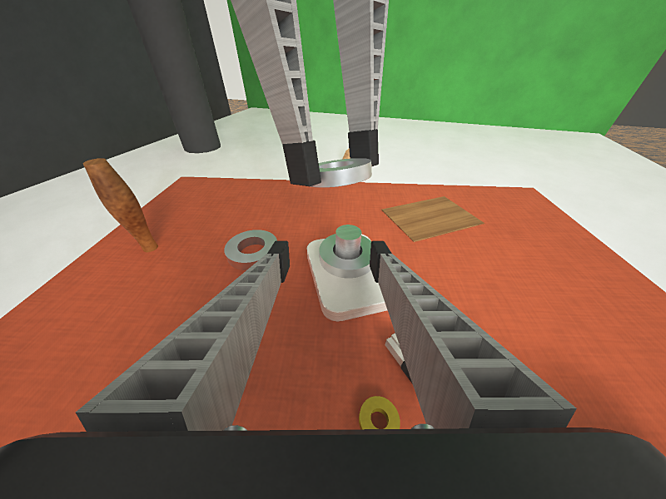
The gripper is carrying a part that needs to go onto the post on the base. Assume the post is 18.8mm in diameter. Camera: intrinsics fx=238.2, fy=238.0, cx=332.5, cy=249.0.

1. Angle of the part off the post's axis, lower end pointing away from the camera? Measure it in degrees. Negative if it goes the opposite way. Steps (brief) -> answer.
Lower end at x=338, y=178
10 mm back along its center line: x=336, y=162
If it were straight, that would be at x=338, y=163
The difference has a component of 1.3 px farther from the camera
At about 0.6 px/mm, that's 1.3 / 0.6 = 2.2 mm
Its upper end leans asin(2.2 / 10) = 13° that way, so its lower end points closer to the camera
Answer: -13
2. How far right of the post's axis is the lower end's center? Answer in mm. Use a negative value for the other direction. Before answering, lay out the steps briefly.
Lower end at x=338, y=178, post at x=348, y=232
Gap along the axis ≈ 36.5 mm
Pushed straight on, it lands at x=337, y=224
Its miss has a component of 11.9 px left
Scale that way ≈ 1.35 px/mm
Offset = 11.9 / 1.35 = 8.8 mm
Answer: -8.8
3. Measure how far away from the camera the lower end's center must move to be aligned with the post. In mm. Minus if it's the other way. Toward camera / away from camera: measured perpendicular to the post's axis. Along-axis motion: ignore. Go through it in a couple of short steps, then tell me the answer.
Lower end at x=338, y=178, post at x=348, y=232
Gap along the axis ≈ 36.5 mm
Pushed straight on, it lands at x=337, y=224
Its miss has a component of 6.9 px farther from the camera
Scale that way ≈ 0.79 px/mm
Offset = 6.9 / 0.79 = 8.7 mm
Answer: -8.7
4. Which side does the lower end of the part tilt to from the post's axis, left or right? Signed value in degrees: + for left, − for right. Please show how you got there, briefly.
Lower end at x=338, y=178
10 mm back along its center line: x=336, y=162
If it were straight, that would be at x=338, y=163
The difference has a component of 2.3 px left
At about 1.58 px/mm, that's 2.3 / 1.58 = 1.5 mm
Its upper end leans asin(1.5 / 10) = 9° that way, so its lower end points right
Answer: -9
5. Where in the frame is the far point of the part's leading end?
x=340, y=172
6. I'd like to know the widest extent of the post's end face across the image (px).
26
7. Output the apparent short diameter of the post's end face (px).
15
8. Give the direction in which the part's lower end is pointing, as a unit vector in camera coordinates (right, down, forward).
[0.13, 0.88, 0.46]
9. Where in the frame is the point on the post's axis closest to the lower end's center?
x=351, y=185
